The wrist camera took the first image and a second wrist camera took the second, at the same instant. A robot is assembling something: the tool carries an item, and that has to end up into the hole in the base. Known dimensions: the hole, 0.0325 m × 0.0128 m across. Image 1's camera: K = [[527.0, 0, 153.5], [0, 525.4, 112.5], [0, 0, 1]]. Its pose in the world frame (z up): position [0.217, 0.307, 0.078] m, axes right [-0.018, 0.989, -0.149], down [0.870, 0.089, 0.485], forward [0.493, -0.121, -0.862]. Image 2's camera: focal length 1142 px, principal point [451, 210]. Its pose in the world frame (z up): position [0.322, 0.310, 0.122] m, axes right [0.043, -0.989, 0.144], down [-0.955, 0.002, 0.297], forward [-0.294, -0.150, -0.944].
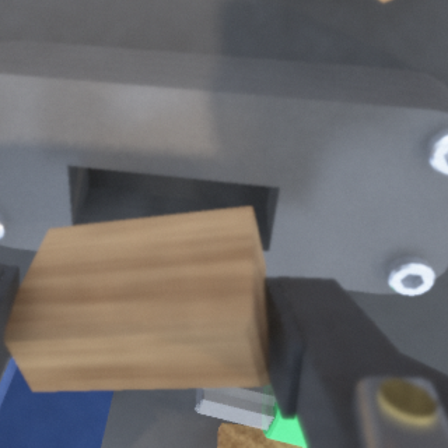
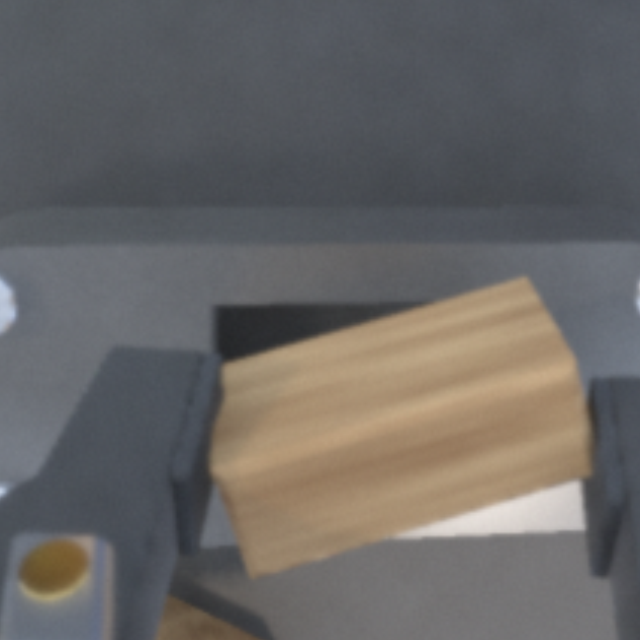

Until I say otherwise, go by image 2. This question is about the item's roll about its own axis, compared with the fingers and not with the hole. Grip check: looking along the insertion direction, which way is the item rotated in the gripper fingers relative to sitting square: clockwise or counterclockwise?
Counterclockwise
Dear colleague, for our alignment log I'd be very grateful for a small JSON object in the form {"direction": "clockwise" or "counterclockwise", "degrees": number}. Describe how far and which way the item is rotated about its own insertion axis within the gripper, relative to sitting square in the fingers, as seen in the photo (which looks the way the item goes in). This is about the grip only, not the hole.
{"direction": "counterclockwise", "degrees": 17.9}
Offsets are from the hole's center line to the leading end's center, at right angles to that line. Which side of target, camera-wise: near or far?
Near.
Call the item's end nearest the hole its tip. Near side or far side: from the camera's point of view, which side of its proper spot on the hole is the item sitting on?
Near side
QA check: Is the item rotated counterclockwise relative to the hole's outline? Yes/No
Yes
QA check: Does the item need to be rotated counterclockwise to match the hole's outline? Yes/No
No
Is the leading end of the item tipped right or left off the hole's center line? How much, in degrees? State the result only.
left, 0.4 degrees
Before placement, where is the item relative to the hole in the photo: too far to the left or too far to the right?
It's too far to the right.
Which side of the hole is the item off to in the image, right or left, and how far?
Right, 2 mm
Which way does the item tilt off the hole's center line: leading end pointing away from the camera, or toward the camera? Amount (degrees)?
toward, 0.6 degrees
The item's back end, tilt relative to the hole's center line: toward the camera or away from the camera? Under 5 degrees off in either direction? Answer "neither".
neither
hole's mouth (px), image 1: [169, 209]
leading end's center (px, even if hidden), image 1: [156, 242]
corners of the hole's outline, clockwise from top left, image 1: [67, 165], [280, 187], [269, 251], [72, 228]
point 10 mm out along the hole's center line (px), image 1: [160, 254]
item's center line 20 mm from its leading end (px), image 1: [129, 359]
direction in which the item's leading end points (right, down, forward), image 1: [0.16, -0.48, 0.87]
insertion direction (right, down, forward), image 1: [0.15, -0.48, 0.86]
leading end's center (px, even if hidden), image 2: [388, 367]
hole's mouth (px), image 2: [370, 360]
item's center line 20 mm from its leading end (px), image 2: [412, 472]
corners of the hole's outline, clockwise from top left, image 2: [210, 304], [526, 300], [519, 411], [212, 420]
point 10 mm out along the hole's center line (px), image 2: [378, 404]
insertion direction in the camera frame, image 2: [-0.14, -0.30, 0.94]
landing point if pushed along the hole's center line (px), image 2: [382, 343]
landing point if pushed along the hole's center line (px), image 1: [161, 217]
